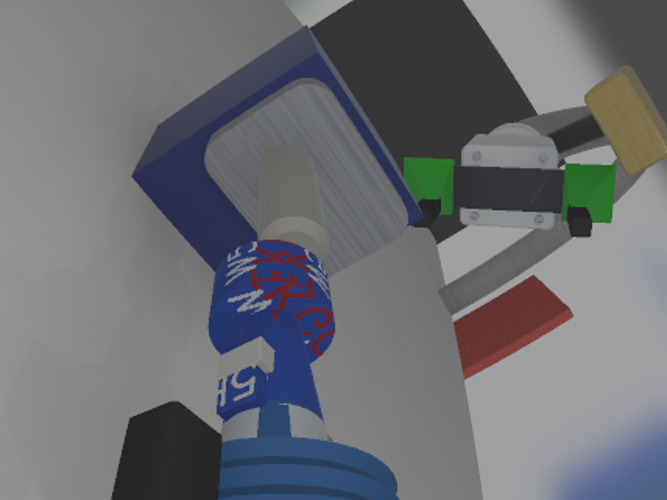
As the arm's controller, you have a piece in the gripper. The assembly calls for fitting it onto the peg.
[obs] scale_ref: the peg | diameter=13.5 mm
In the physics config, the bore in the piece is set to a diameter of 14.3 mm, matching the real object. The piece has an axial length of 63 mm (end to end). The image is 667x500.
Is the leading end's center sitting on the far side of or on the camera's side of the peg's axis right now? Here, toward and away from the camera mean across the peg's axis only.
Far side

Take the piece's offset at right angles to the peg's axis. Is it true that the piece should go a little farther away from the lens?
No
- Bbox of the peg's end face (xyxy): [268, 231, 319, 273]
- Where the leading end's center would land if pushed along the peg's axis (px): (271, 284)
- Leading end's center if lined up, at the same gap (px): (294, 254)

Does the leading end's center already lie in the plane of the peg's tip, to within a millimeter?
Yes
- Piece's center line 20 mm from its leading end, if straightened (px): (272, 360)
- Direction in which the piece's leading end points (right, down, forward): [-0.03, -0.38, 0.92]
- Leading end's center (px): (271, 286)
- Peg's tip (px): (293, 252)
